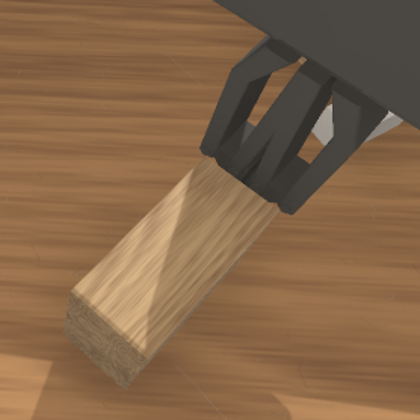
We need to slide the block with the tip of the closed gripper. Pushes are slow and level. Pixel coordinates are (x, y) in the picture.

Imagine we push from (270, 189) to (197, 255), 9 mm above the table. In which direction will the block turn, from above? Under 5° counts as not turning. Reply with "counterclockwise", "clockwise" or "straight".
straight
